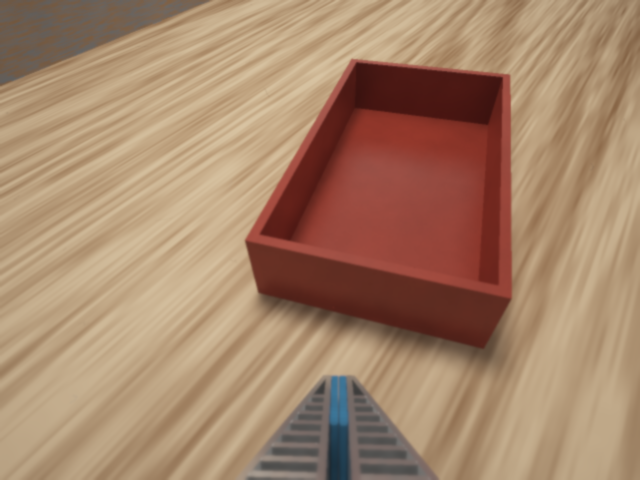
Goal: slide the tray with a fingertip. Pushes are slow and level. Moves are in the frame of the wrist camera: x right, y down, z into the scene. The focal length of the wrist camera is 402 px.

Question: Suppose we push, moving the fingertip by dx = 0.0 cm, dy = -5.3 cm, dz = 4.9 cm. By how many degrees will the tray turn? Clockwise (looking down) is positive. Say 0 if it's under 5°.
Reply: 10
